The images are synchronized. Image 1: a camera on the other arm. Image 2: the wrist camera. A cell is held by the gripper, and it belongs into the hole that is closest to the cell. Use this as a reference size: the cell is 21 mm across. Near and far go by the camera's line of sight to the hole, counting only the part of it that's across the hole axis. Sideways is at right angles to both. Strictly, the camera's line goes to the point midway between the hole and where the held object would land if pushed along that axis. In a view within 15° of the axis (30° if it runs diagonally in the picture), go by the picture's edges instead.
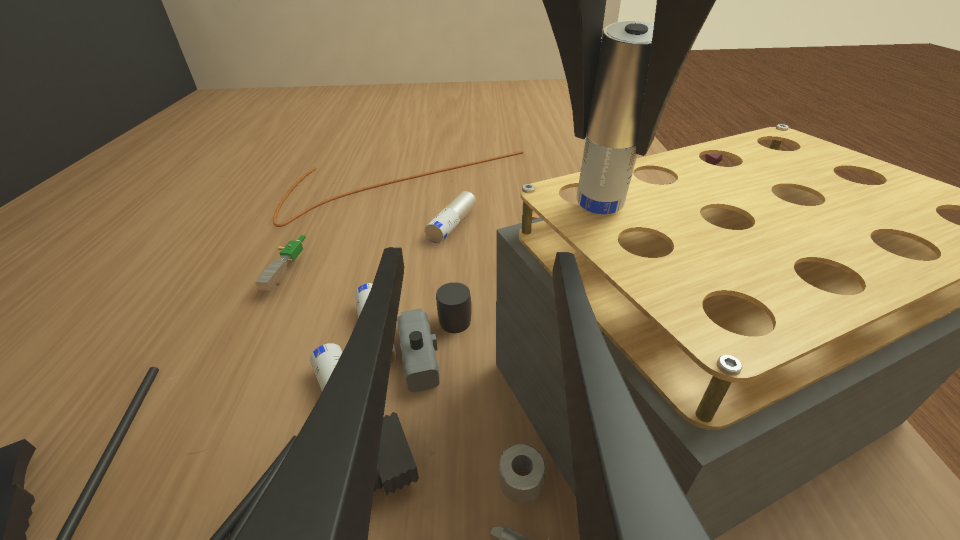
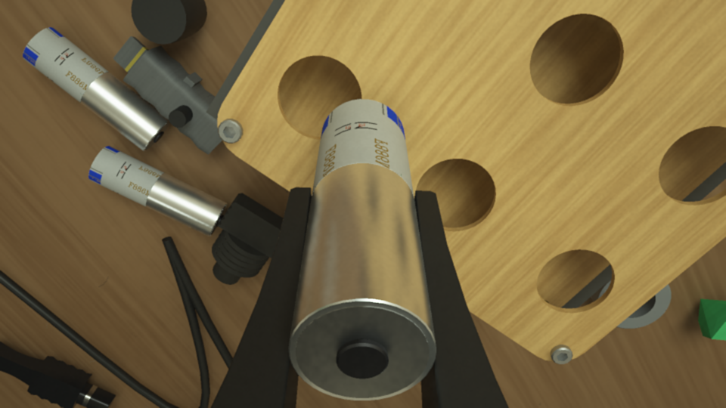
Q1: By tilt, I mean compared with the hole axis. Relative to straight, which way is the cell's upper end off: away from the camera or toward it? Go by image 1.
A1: Its upper end is off toward the camera.
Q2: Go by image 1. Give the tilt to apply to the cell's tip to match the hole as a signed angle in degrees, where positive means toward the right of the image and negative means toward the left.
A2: +2°
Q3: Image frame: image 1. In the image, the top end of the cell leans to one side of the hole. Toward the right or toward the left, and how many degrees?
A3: Toward the right, 2°
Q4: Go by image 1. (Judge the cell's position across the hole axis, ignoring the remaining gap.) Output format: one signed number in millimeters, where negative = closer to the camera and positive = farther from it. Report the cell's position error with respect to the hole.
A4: -11.3
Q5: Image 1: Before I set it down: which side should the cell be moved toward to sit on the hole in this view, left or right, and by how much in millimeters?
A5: Left, 8.6 millimeters
